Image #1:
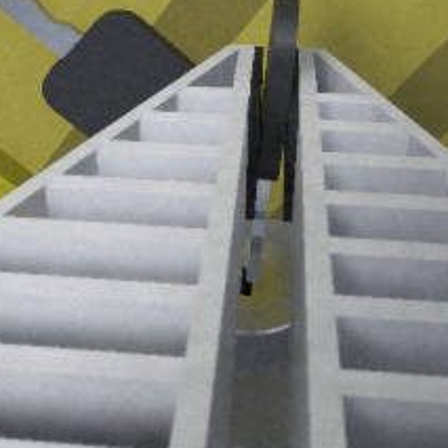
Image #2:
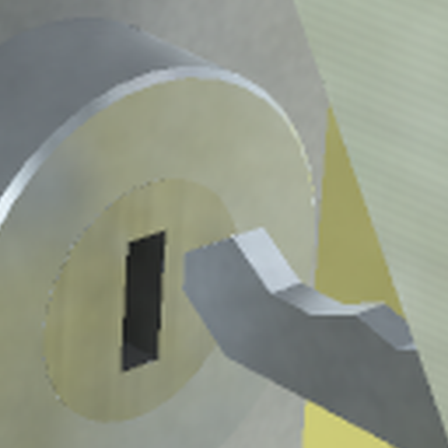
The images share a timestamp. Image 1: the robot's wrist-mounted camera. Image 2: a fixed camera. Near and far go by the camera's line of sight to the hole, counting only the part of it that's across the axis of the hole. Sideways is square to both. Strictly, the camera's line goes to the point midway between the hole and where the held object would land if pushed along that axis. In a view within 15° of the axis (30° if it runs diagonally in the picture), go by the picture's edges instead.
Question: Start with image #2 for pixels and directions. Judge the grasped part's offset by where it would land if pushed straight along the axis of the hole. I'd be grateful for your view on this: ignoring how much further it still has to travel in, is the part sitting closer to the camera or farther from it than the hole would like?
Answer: closer
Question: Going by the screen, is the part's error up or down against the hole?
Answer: The error is up on the screen.
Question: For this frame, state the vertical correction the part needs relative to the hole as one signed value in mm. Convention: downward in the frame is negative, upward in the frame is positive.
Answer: -2.6 mm
